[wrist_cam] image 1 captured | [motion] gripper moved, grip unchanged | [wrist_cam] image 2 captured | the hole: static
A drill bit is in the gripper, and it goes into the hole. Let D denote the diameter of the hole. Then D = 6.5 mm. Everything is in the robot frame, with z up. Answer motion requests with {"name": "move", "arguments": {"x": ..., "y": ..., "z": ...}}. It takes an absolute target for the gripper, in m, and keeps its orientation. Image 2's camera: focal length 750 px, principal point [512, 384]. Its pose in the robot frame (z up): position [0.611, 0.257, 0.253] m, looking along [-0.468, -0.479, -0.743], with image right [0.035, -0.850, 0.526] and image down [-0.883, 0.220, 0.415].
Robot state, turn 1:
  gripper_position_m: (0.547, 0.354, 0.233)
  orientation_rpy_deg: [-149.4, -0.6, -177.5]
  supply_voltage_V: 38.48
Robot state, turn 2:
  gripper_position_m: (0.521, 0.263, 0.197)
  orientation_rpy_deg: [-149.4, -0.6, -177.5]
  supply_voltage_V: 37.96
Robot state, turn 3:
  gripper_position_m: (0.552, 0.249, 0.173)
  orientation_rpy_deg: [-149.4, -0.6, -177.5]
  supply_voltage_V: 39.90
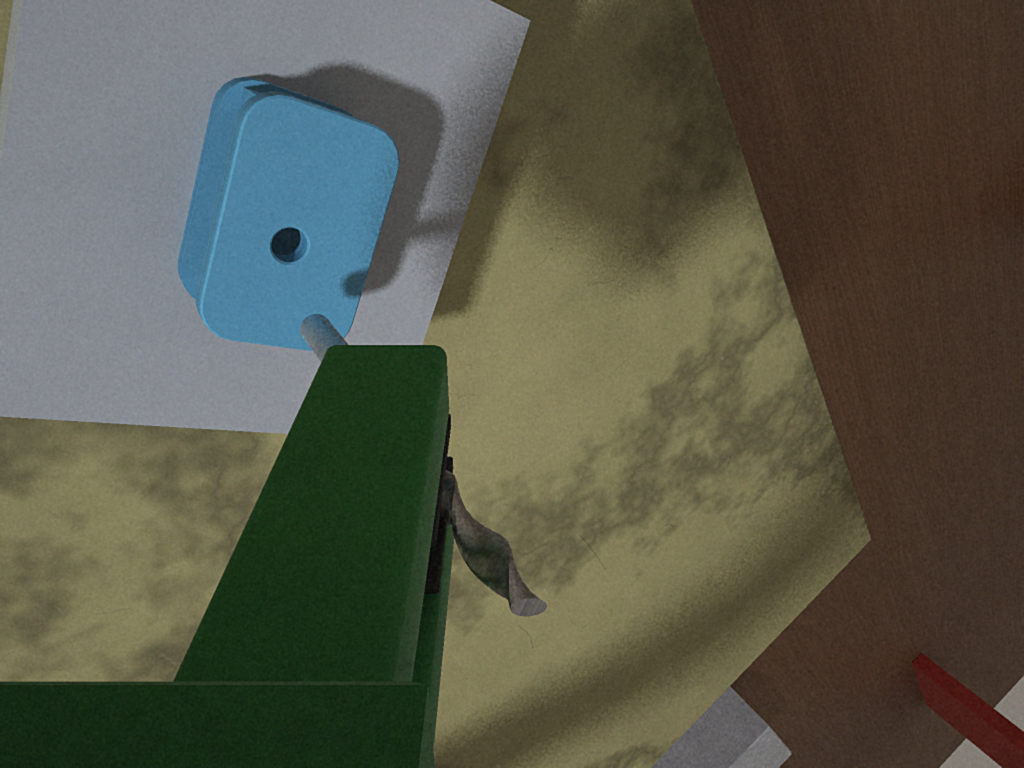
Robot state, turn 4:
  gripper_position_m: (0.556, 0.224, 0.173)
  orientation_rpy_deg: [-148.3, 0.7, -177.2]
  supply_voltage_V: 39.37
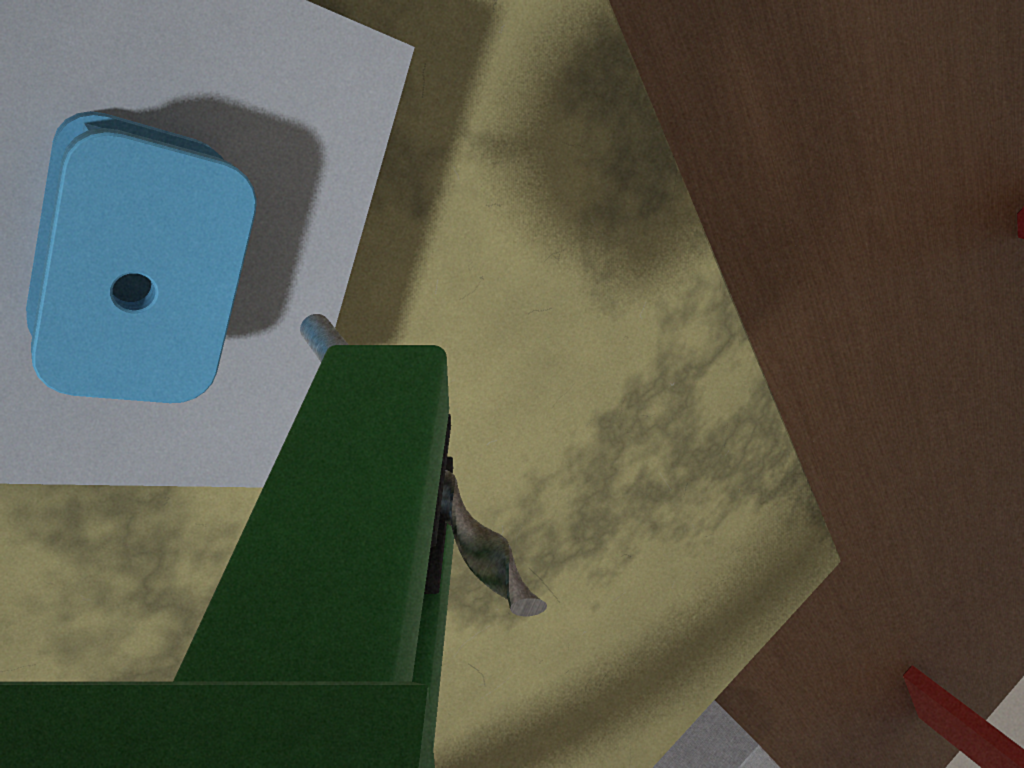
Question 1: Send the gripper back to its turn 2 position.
{"name": "move", "arguments": {"x": 0.521, "y": 0.263, "z": 0.197}}
